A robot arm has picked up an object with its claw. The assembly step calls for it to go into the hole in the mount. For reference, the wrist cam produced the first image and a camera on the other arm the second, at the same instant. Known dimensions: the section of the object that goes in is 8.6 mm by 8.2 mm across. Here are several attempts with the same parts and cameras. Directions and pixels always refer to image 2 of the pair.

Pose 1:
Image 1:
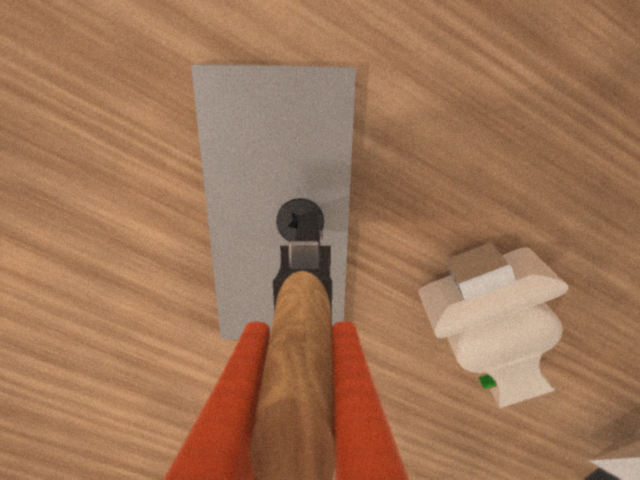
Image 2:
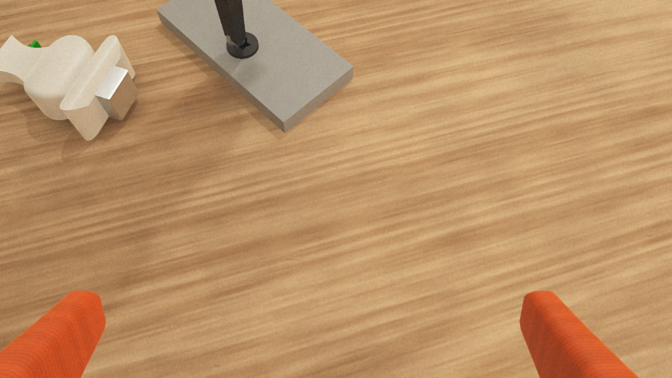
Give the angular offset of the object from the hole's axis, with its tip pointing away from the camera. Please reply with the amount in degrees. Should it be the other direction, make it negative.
0
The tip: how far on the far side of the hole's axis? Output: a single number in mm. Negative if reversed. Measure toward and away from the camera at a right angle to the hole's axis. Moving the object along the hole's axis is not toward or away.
-1.9
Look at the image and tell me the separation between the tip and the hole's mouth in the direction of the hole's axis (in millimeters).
2.5

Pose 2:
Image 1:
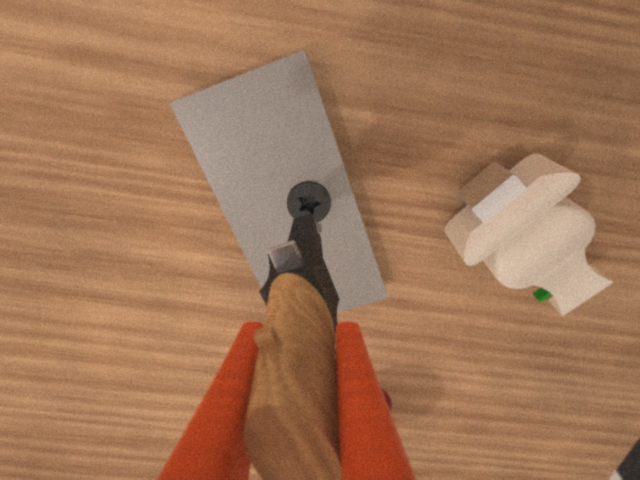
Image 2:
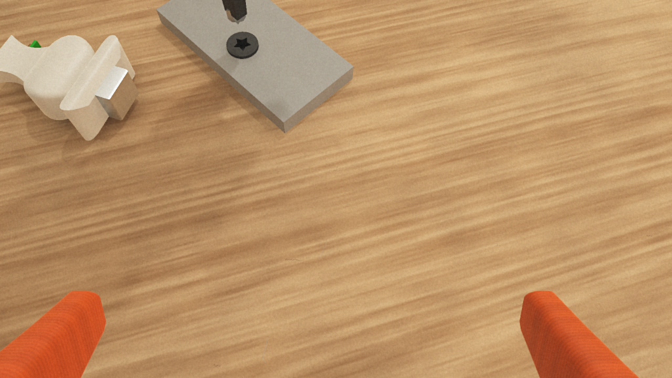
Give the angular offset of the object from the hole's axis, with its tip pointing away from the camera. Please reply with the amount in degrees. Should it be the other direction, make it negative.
0
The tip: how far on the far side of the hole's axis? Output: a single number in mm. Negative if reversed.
-0.1
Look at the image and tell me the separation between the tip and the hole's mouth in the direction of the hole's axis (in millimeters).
16.3

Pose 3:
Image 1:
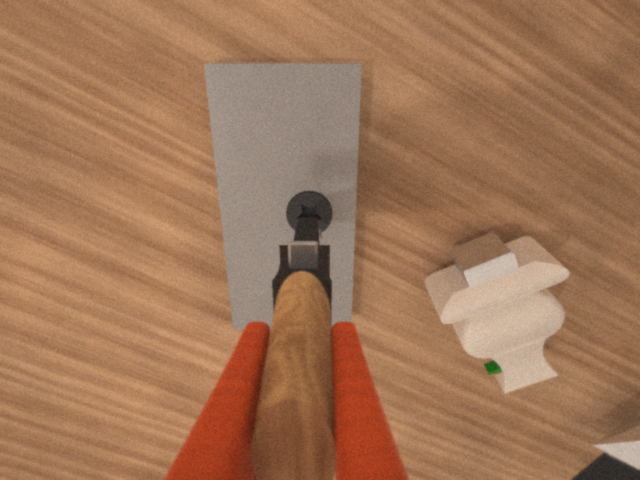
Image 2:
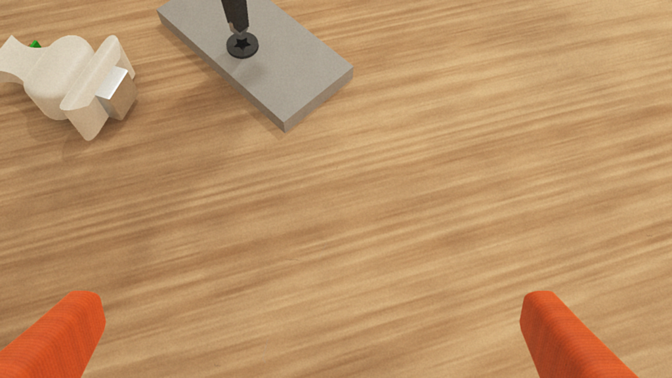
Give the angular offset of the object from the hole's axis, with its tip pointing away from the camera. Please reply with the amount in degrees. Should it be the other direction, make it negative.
0
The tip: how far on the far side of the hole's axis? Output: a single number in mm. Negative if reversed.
0.0
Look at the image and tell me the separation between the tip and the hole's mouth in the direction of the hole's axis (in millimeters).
8.4

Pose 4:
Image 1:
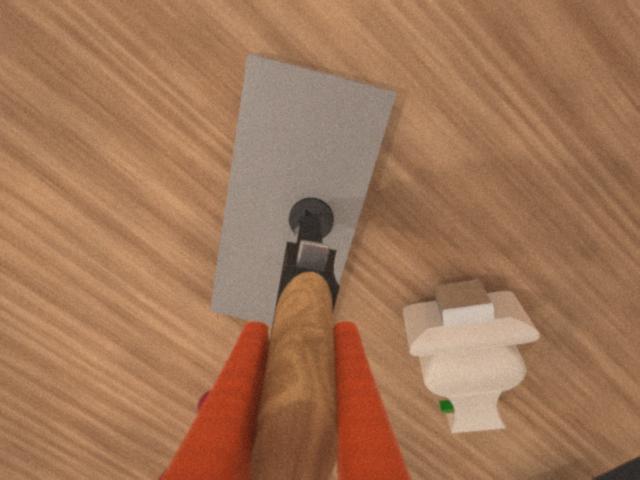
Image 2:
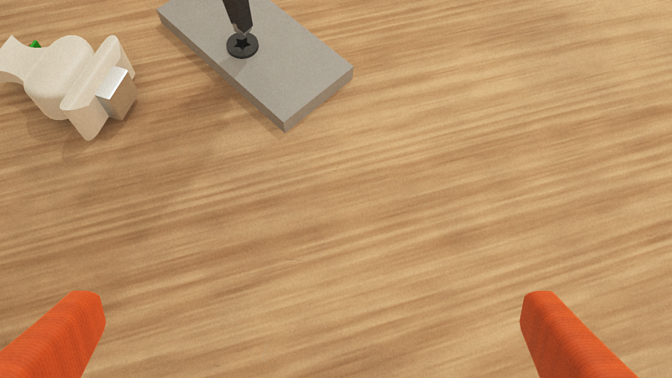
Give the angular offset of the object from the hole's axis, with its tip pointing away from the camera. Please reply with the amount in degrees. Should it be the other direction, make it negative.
3
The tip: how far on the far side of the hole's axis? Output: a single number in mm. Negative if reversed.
-2.4
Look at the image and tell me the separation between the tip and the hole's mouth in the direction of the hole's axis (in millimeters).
10.8

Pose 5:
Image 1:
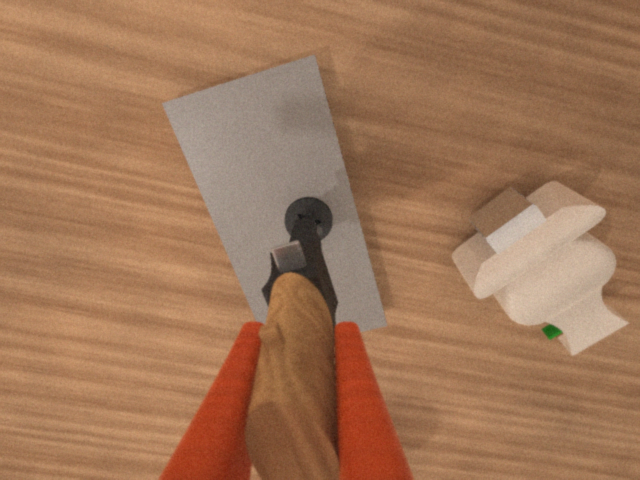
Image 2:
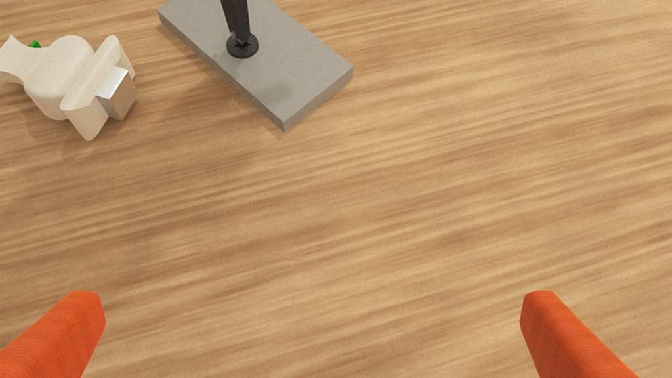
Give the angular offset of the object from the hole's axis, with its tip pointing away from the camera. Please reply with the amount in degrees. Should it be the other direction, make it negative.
0
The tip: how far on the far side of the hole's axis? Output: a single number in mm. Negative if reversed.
0.0
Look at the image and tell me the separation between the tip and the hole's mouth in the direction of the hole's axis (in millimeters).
2.2

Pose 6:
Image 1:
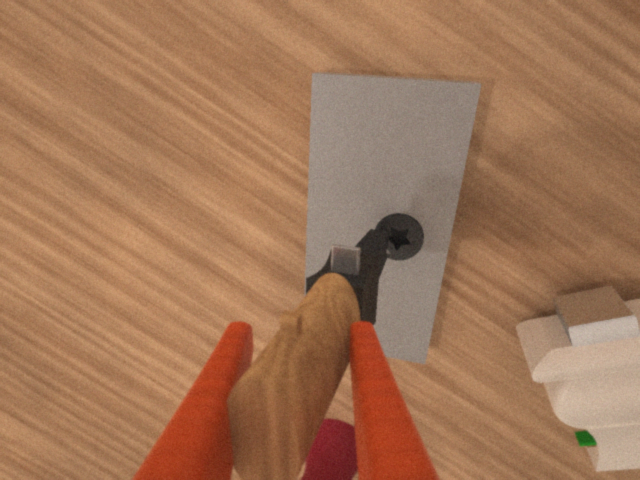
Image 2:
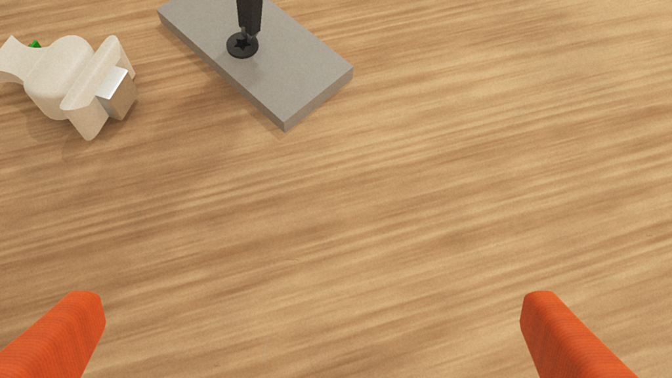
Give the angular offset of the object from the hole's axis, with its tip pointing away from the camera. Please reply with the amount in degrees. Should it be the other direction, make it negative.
-2
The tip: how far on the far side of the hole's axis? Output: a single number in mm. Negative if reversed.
2.6
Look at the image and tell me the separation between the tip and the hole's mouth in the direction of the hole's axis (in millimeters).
1.7
